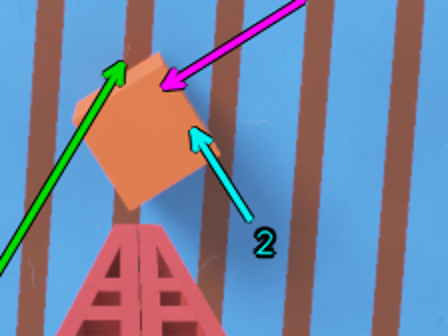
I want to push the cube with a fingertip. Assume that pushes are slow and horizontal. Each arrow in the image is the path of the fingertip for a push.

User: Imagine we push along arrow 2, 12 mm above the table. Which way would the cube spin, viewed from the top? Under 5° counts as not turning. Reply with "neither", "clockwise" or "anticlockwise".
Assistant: anticlockwise

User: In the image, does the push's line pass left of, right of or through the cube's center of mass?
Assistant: Right of it

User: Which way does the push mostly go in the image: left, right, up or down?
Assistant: up
